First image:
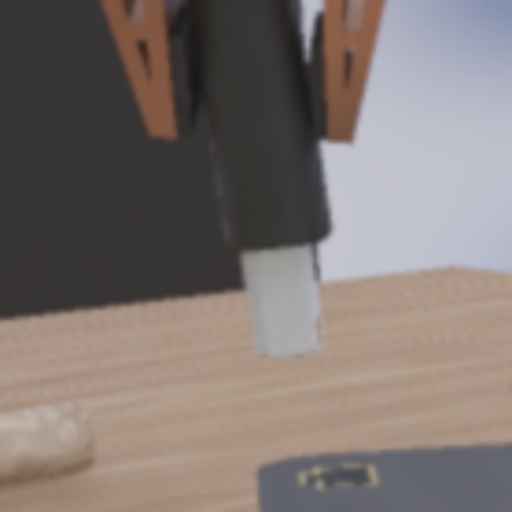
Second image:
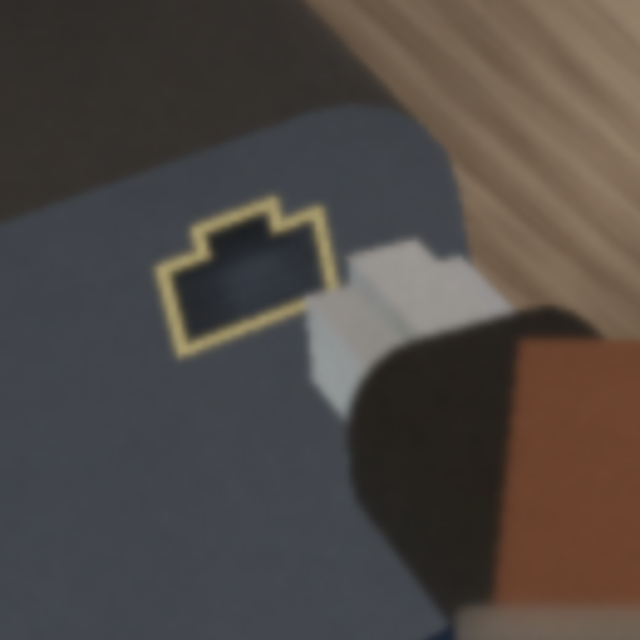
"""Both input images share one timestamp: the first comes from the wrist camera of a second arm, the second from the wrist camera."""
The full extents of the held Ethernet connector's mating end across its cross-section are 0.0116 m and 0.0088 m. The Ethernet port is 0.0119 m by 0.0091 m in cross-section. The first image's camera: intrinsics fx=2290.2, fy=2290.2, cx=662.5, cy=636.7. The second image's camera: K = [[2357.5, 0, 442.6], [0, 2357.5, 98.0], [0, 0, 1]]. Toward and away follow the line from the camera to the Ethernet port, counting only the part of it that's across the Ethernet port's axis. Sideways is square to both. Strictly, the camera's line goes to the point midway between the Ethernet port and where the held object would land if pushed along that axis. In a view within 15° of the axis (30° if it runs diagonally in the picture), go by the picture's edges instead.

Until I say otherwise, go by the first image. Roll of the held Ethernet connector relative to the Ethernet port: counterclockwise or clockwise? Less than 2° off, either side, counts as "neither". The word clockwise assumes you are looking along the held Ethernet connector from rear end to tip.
clockwise
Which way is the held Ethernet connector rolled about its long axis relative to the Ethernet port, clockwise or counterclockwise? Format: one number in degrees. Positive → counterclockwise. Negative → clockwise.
-7
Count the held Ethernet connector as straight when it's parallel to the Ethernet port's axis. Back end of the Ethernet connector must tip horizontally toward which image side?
Right
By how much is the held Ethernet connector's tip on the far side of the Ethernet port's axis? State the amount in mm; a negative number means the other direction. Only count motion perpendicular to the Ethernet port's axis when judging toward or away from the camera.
4.6
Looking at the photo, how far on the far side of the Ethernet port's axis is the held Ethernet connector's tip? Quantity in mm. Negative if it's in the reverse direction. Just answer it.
4.6
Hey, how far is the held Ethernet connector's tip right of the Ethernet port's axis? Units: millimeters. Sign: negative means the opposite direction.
-5.5
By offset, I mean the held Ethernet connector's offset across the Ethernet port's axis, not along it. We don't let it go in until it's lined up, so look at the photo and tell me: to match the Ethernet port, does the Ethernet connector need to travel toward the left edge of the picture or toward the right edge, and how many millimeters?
Toward the right edge, 5.5 mm
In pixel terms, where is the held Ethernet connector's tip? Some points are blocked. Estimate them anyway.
[298, 349]
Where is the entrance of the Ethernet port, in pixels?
[345, 476]
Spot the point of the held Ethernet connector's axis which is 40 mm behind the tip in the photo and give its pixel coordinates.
[253, 58]
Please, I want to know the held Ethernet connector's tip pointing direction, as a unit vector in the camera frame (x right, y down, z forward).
[0.11, 0.95, 0.28]
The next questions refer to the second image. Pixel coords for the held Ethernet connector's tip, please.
[386, 316]
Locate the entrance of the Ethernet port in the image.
[249, 281]
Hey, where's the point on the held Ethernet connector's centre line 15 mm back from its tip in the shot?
[474, 415]
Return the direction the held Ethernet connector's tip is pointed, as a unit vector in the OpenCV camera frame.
[-0.40, -0.34, 0.85]
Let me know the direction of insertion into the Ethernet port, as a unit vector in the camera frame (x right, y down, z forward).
[-0.41, -0.42, 0.81]
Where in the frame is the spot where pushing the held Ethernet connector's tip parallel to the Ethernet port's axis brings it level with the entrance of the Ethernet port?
[295, 202]
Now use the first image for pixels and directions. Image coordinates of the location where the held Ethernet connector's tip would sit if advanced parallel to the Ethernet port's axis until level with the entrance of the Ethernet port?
[306, 472]
